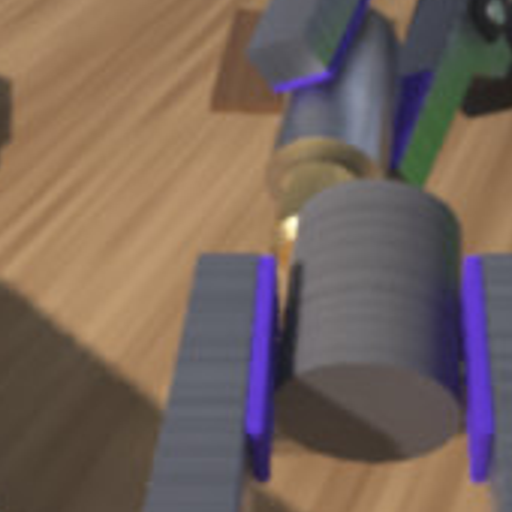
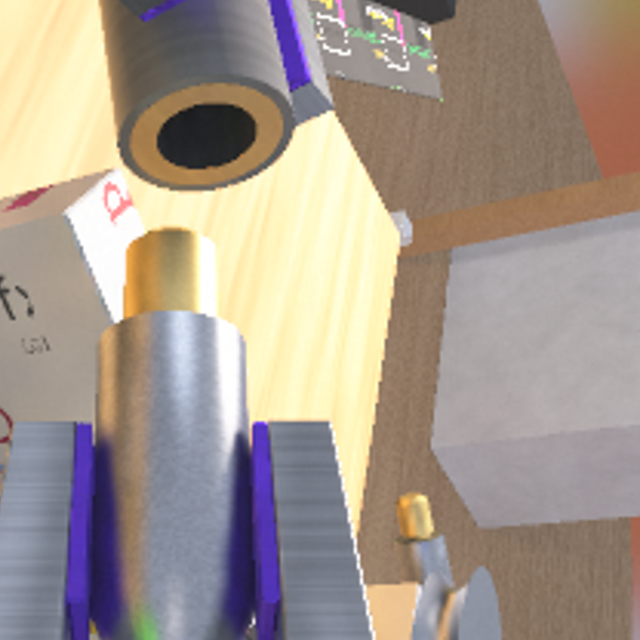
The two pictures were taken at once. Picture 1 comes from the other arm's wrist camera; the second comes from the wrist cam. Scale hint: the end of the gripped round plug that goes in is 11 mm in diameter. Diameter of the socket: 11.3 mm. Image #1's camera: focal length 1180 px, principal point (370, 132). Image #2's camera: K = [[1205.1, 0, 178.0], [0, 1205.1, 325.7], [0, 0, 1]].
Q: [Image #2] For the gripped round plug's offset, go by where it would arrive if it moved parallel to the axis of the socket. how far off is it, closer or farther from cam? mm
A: farther, 12.7 mm
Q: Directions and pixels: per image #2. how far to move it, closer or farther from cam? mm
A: closer, 12.7 mm
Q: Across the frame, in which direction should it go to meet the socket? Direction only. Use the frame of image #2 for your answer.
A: right
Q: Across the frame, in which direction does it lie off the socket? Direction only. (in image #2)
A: left
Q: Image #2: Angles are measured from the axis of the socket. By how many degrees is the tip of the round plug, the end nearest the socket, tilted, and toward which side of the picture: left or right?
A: 7° to the right
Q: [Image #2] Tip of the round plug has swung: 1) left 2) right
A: 2
